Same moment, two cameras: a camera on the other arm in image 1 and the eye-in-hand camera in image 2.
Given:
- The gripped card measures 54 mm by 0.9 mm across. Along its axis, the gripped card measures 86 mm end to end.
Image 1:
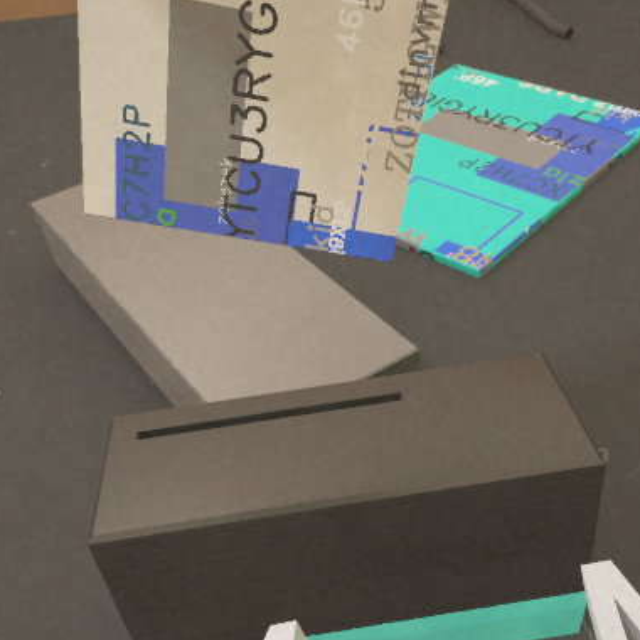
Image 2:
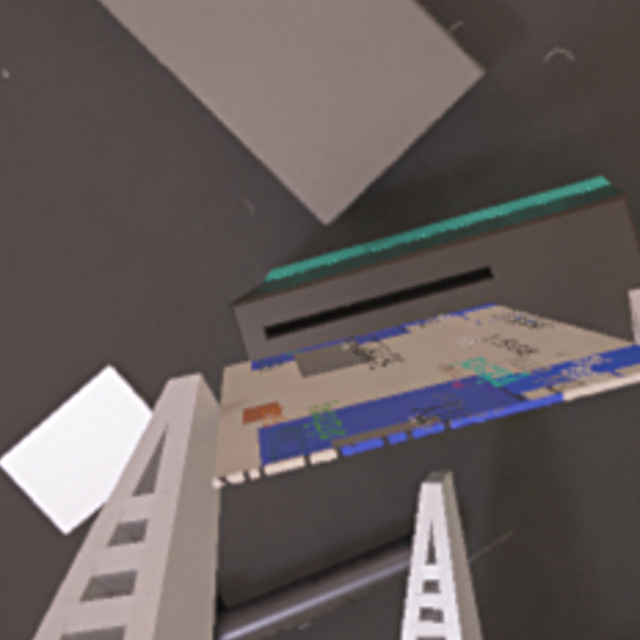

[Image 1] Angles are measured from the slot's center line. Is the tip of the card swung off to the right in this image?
No.
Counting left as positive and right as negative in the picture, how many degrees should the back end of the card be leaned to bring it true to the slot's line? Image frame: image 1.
16°
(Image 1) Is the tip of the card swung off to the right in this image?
No.
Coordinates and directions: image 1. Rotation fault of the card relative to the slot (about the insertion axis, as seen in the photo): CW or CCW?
CW
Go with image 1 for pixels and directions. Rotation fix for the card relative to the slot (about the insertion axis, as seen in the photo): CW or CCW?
CCW
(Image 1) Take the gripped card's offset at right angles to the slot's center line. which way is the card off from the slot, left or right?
right
